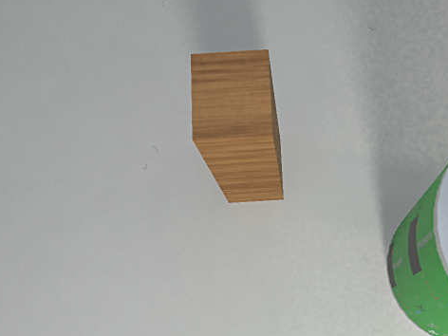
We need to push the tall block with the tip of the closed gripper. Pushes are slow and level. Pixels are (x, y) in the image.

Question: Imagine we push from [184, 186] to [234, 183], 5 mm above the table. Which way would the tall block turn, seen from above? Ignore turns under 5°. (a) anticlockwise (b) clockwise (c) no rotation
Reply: a

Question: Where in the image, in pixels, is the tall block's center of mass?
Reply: [245, 139]

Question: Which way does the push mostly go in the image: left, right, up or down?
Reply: right
